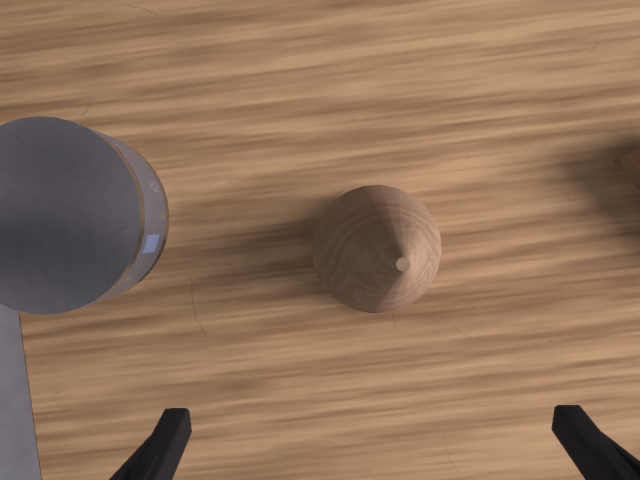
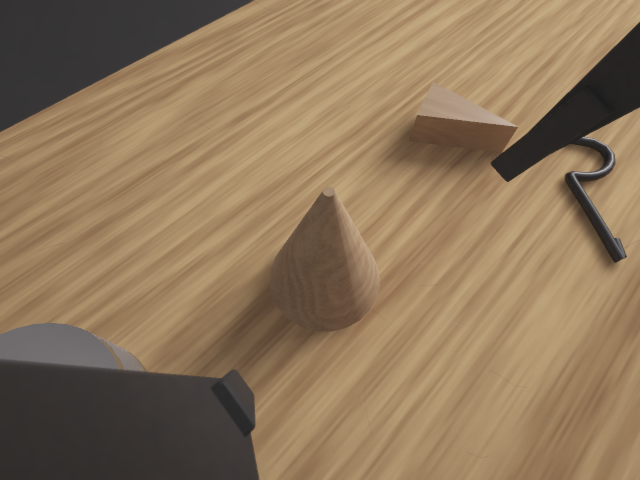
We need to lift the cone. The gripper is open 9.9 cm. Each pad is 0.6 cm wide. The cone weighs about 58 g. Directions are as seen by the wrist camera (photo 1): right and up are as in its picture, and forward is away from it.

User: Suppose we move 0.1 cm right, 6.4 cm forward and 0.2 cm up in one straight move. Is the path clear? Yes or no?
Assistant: Yes

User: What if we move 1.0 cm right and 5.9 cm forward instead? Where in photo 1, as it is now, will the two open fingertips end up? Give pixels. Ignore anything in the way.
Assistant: [256, 363] and [502, 360]

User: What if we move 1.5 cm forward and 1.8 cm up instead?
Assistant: [204, 342] and [527, 339]

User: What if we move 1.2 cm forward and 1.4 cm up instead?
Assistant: [202, 358] and [531, 355]
